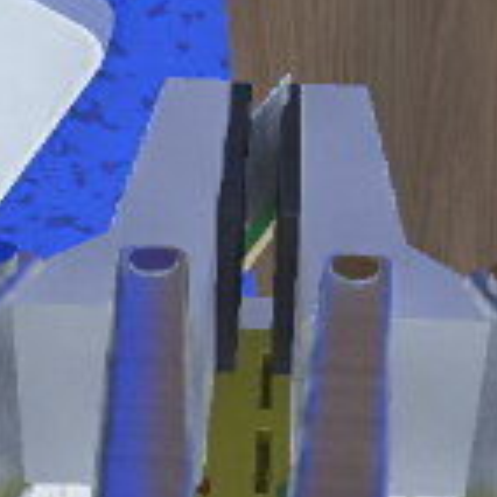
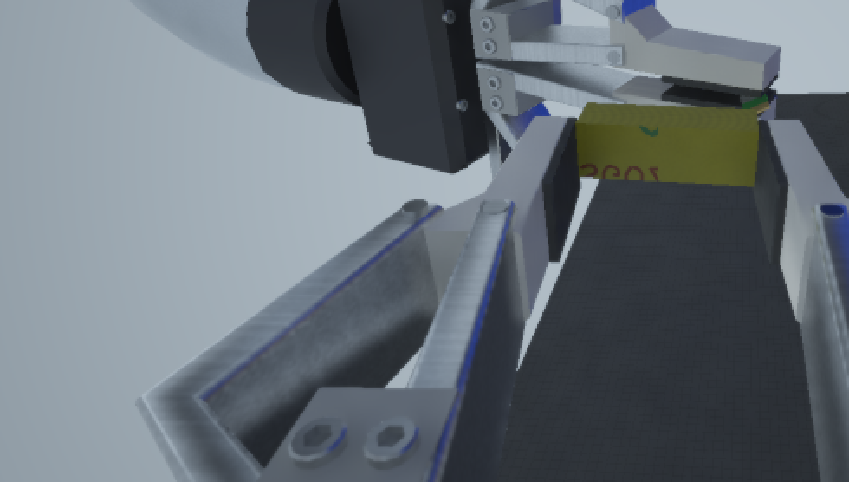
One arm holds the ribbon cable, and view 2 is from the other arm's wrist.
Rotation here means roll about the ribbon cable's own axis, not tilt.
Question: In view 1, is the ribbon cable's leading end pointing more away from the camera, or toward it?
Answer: Away

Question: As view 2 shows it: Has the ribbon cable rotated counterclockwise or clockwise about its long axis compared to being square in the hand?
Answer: Counterclockwise
